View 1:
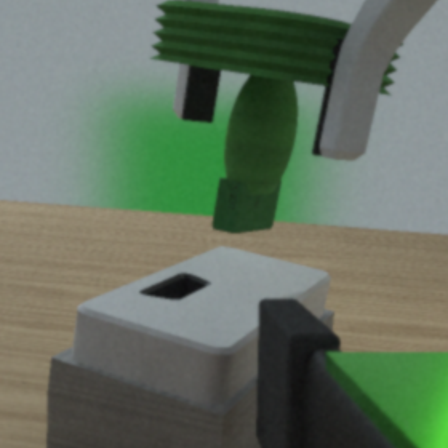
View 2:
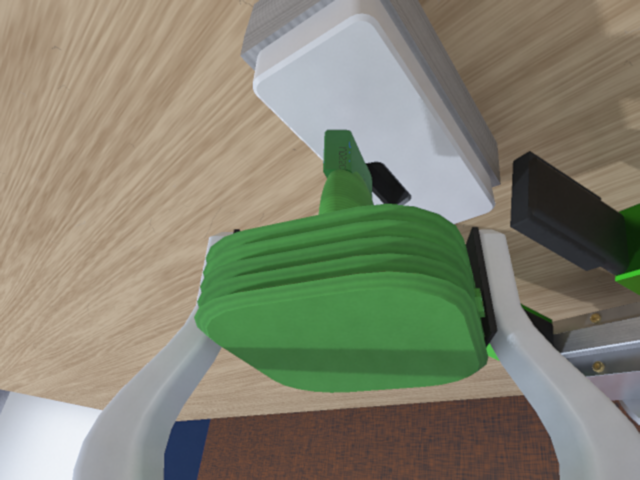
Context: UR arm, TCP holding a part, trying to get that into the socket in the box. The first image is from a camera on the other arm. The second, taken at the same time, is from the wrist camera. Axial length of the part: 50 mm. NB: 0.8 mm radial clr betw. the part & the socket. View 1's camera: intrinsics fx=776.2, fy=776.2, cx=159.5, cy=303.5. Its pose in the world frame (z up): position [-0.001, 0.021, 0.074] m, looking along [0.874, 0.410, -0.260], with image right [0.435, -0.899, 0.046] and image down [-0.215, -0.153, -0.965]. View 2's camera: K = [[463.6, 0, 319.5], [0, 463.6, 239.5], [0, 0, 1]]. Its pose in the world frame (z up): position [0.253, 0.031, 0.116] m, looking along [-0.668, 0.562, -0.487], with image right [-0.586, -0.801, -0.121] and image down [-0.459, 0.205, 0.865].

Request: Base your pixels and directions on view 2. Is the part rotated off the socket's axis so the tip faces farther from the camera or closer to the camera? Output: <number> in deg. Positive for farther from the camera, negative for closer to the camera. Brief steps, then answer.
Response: Tip at [350, 156]
30 mm back along its center line: [351, 262]
If it were straight, that would be at [351, 262]
The difference has a component of 0.0 px farther from the camera
At about 2.42 px/mm, that's 0.0 / 2.42 = 0.0 mm
Its back end leans asin(0.0 / 30) = 0° that way
Final answer: 0
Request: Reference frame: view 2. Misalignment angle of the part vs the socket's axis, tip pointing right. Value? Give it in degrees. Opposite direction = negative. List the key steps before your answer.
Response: Tip at [350, 156]
30 mm back along its center line: [351, 262]
If it were straight, that would be at [351, 262]
The difference has a component of 0.0 px left
At about 4.77 px/mm, that's 0.0 / 4.77 = 0.0 mm
Its back end leans asin(0.0 / 30) = 0° that way
Final answer: 0
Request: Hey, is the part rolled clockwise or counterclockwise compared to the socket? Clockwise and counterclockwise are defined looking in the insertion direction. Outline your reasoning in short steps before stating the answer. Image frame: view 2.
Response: Across its tip, its midline runs from [340, 159] to [361, 154]
Matched to the socket, that would run from [341, 161] to [360, 152]
So it's rolled about 14° clockwise
Final answer: Clockwise
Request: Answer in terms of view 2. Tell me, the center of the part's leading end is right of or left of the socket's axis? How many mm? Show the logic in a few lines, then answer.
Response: Tip at [350, 156], socket at [384, 185]
Gap along the axis ≈ 11.1 mm
Pushed straight in, it lands at [350, 125]
Its miss has a component of 31.9 px left
Scale that way ≈ 3.6 px/mm
Offset = 31.9 / 3.6 = 8.9 mm
Final answer: Left, 8.9 mm
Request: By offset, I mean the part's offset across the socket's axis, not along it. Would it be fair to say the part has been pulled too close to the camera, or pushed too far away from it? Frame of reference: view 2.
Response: pulled
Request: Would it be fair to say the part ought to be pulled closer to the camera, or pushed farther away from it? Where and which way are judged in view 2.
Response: pushed
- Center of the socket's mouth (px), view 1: [178, 286]
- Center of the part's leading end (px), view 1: [244, 228]
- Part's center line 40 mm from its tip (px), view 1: [274, 63]
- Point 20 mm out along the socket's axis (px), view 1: [192, 200]
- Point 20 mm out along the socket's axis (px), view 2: [387, 241]
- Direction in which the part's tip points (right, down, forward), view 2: [0.03, -0.84, 0.55]
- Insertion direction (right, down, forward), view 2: [0.03, -0.84, 0.55]
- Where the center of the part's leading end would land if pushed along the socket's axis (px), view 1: [237, 271]
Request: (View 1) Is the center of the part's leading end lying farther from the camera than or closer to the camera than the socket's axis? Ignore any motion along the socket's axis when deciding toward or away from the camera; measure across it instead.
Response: Farther
